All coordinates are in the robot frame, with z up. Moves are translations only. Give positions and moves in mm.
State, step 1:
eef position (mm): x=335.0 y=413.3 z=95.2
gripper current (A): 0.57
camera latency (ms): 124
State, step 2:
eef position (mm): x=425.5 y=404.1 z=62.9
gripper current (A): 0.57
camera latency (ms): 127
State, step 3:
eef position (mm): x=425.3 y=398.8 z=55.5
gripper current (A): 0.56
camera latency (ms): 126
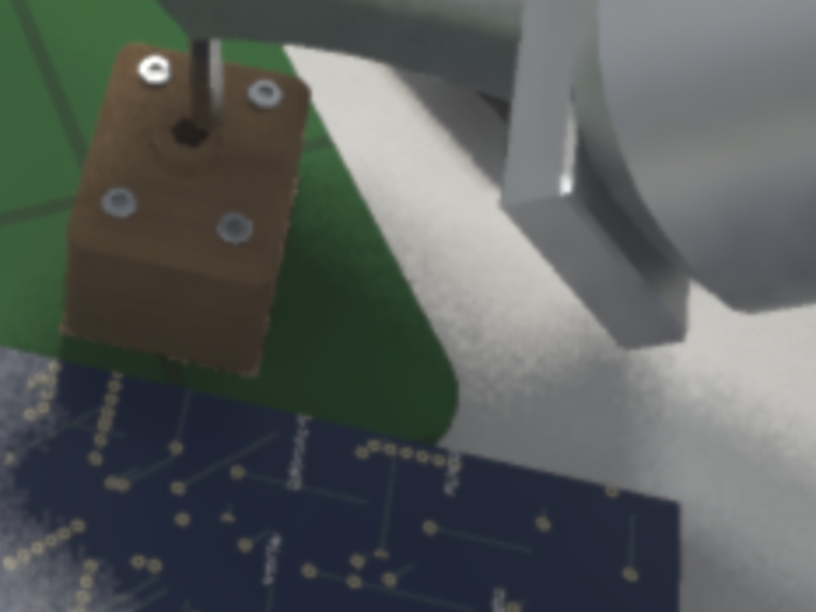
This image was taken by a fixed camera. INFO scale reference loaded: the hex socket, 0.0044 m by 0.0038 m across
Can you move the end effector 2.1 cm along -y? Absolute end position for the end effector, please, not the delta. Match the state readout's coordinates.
x=425.3 y=377.8 z=55.5
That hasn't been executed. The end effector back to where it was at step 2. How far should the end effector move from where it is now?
x=0.2 y=5.3 z=7.4
